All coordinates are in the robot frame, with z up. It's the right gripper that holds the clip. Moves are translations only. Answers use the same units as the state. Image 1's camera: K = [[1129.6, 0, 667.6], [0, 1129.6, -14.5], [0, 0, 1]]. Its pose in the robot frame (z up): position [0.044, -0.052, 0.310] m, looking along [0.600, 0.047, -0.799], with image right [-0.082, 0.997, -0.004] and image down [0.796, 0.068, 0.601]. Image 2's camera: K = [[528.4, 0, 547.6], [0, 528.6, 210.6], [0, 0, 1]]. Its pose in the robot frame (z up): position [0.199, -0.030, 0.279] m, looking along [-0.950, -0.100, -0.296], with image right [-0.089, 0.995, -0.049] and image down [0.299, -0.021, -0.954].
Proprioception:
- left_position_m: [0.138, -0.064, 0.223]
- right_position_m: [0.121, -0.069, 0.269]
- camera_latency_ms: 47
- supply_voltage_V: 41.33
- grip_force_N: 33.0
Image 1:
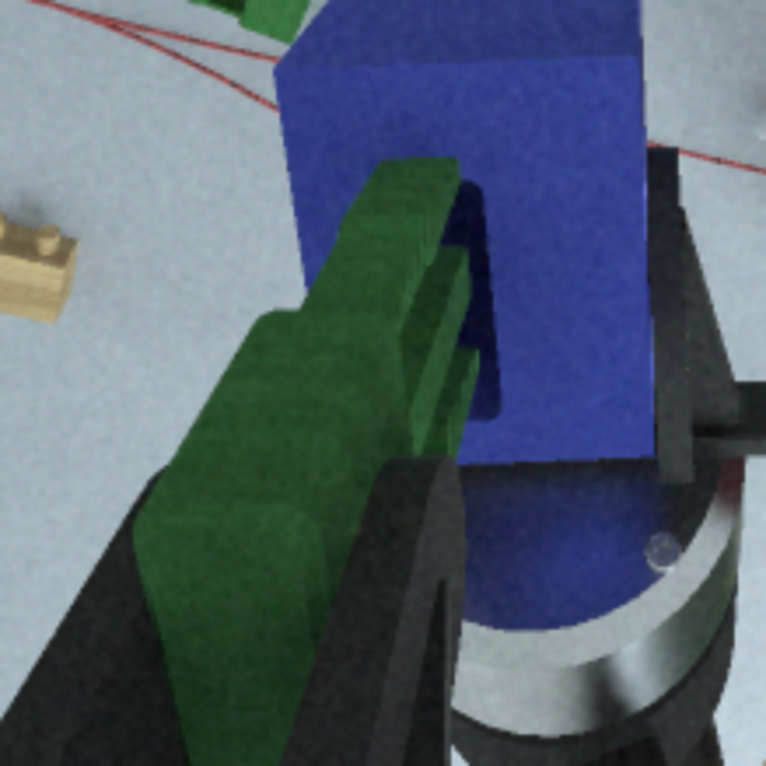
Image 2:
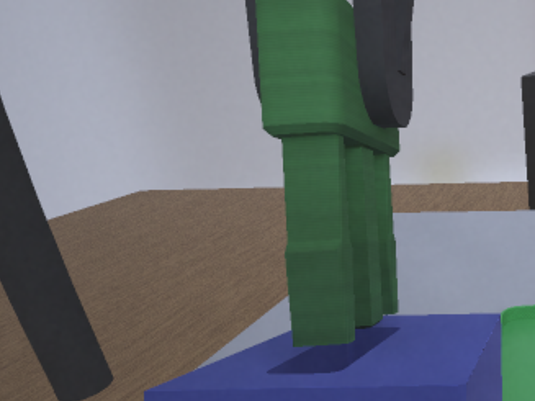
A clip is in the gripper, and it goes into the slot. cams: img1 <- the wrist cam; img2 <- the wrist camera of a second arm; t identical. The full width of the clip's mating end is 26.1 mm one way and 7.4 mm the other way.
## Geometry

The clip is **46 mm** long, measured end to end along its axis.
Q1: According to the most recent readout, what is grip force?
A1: 33.0 N
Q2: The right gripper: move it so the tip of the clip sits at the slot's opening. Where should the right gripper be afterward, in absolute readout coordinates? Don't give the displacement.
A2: [0.127, -0.068, 0.269]
